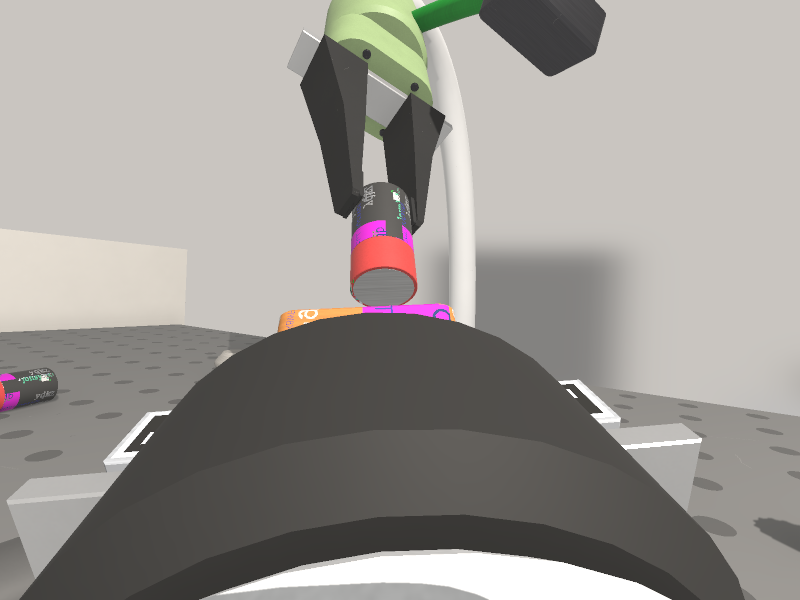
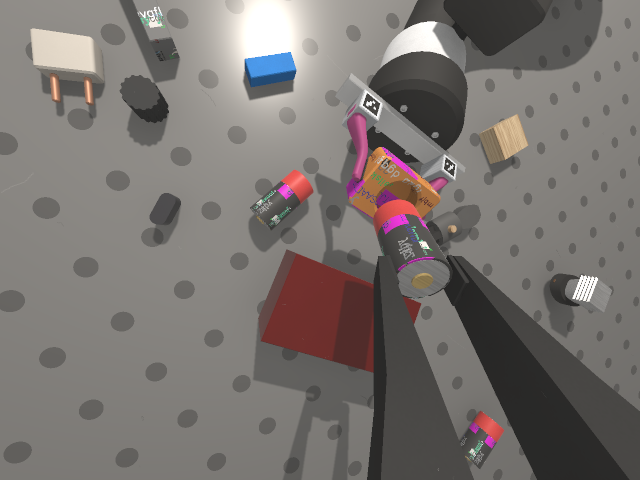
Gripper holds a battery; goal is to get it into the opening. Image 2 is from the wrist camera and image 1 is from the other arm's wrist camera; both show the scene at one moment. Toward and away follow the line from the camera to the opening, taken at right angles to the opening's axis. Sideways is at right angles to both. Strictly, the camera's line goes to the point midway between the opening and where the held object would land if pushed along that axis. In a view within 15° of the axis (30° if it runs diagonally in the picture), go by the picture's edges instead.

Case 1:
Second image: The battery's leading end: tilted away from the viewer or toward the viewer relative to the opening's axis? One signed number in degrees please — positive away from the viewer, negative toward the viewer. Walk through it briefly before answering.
If it were straight, the battery would be seen about 36° from end-on
It's seen about 36° from end-on
Its tail end leans 36 - 36 = 0°
Answer: 0
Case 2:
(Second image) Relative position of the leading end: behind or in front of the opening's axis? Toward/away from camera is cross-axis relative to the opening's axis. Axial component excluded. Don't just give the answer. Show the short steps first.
The second image: leading end at (394, 218), opening at (397, 202)
The first image: leading end at (383, 289), opening at (362, 339)
Let g be the gap along the axis, d the offset away from the second image's camera, and s the offset to the right in the second image
s ≈ -5.9 mm
In the second image it looks 7.8 mm out along the axis: 0.54 g + 0.84 d + 0.03 s = 7.8
In the first image it looks 18.8 mm out along the axis: 0.85 g - 0.25 d + 0.46 s = 18.8
Solving: g = 23.6 mm, d = -5.7 mm
Answer: In front
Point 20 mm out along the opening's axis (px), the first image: (363, 292)
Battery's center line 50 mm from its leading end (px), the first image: (380, 205)
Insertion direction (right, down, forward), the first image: [0.05, 0.79, -0.62]
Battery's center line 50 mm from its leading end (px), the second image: (421, 280)
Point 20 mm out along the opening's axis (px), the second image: (405, 218)
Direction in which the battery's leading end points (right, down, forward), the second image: [0.01, -0.61, 0.79]
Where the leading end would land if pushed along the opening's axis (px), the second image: (386, 200)
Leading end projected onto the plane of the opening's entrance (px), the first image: (385, 342)
